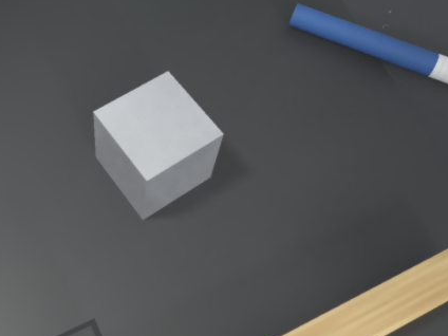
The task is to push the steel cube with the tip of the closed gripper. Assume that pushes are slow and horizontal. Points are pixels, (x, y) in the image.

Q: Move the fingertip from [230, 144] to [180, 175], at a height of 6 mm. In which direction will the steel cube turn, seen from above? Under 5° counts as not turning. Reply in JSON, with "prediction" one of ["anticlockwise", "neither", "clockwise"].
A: {"prediction": "clockwise"}
